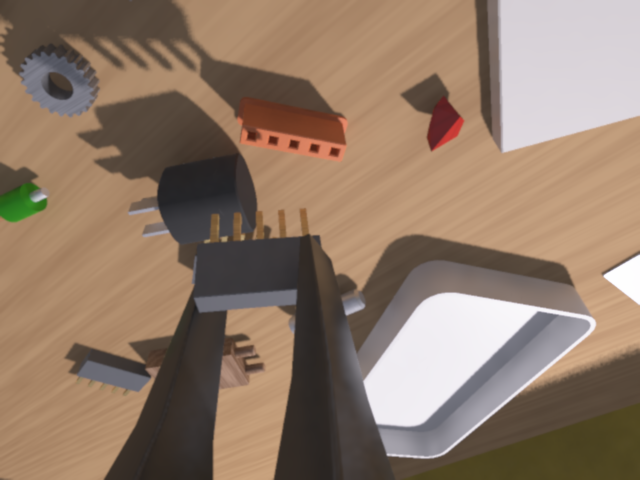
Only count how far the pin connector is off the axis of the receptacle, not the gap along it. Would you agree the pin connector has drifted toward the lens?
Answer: No
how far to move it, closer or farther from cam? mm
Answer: closer, 16.8 mm
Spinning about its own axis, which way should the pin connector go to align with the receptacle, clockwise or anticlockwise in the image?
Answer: It should go clockwise.
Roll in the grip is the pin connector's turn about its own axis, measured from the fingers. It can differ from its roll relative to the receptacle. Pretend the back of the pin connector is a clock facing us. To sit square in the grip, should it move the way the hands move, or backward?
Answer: It should move backward, 30.8°.
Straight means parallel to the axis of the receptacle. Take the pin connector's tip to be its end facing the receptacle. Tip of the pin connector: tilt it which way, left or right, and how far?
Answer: 3.6° to the right
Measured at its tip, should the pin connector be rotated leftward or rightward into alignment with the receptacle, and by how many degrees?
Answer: Rightward, 3.6°
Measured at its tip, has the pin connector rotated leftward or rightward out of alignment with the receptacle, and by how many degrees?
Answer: Leftward, 3.6°
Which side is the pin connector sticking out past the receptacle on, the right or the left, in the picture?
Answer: left
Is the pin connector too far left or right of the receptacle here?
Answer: left
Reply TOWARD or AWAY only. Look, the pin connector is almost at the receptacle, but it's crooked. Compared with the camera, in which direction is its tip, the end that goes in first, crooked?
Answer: TOWARD
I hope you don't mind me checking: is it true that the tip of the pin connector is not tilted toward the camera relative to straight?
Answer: No
